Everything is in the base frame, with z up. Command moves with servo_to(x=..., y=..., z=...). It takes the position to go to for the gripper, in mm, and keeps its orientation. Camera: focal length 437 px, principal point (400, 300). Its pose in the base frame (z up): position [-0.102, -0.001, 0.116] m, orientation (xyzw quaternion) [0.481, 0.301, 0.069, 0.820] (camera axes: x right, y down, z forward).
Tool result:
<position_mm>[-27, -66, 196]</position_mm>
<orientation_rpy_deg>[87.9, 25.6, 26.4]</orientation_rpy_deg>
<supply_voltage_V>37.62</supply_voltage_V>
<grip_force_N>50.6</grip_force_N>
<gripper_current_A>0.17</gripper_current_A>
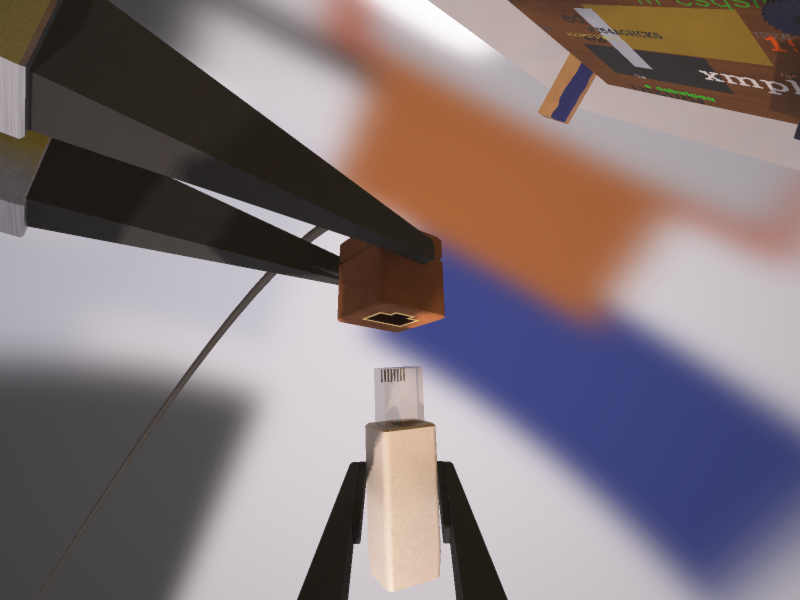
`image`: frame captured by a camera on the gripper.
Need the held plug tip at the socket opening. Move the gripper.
servo_to(x=-33, y=-71, z=185)
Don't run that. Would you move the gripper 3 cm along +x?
servo_to(x=3, y=-66, z=196)
